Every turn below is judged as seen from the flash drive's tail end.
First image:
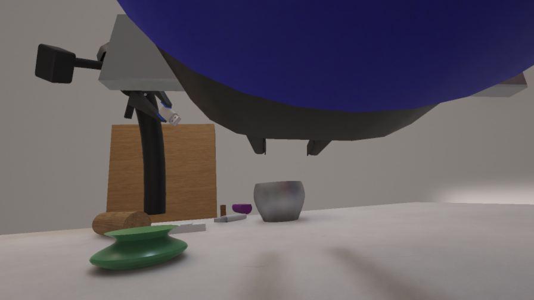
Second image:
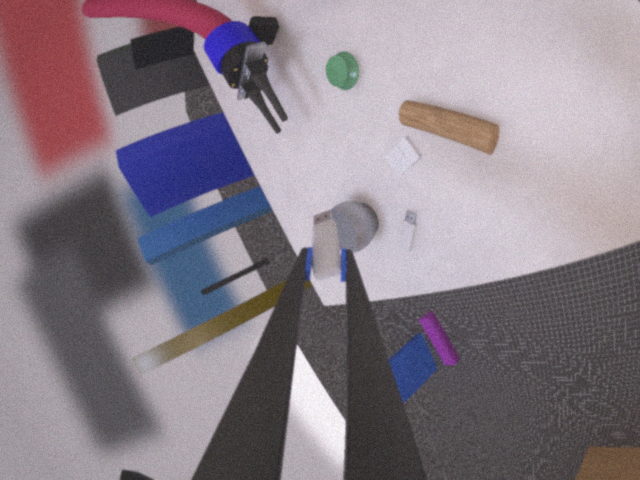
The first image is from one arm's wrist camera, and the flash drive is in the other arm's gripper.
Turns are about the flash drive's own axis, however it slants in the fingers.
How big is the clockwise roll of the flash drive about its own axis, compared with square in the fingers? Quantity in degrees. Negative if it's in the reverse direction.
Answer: -24.6

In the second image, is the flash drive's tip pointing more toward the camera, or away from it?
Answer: Away
